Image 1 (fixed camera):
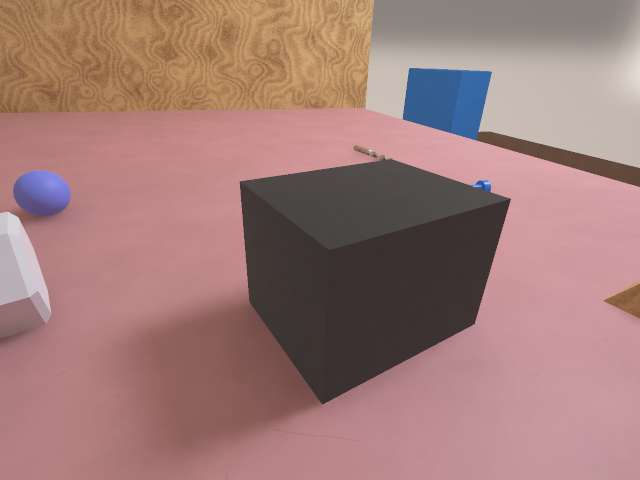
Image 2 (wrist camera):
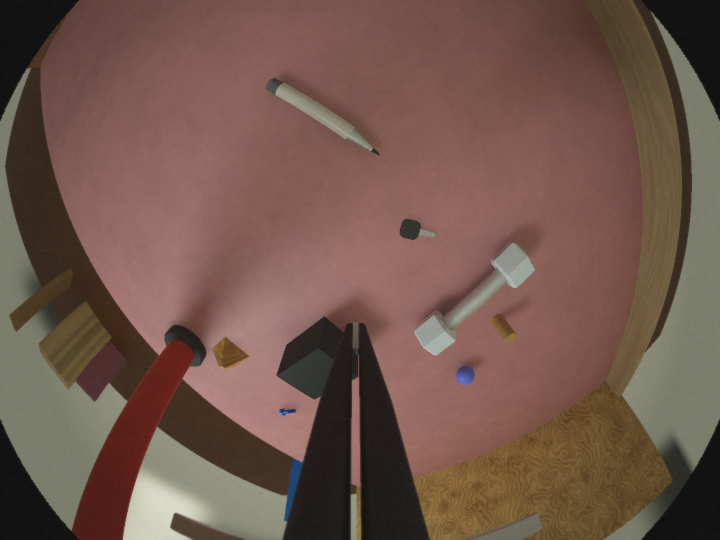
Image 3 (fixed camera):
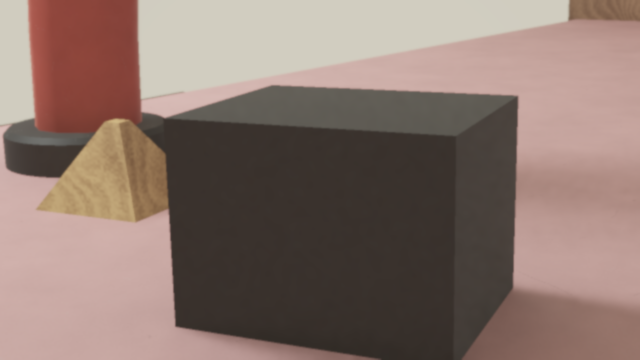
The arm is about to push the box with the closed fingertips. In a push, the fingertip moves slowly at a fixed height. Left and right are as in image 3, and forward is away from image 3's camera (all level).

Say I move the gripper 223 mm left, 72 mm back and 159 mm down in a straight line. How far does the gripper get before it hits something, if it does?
About 191 mm
